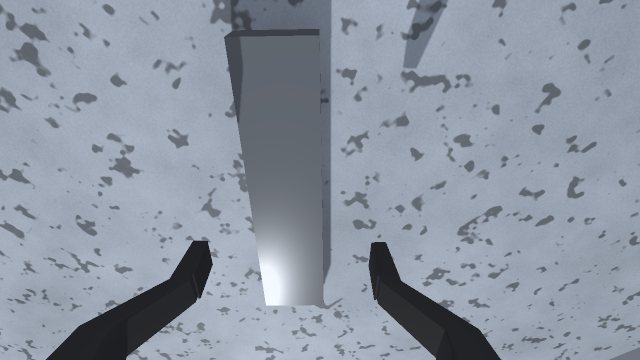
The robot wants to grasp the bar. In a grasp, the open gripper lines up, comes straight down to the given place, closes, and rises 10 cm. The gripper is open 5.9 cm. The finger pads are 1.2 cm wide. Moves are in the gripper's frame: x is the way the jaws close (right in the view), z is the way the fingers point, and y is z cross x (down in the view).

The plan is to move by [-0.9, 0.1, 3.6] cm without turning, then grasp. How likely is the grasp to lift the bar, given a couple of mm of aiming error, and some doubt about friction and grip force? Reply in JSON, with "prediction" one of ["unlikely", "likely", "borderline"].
{"prediction": "likely"}

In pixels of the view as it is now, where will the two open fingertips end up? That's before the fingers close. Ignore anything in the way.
[213, 198] and [341, 199]

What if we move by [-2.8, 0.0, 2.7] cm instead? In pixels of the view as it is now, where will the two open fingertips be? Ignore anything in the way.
[162, 208] and [297, 209]

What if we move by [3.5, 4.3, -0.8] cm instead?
[306, 342] and [446, 343]

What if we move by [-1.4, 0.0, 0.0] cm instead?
[173, 252] and [332, 253]
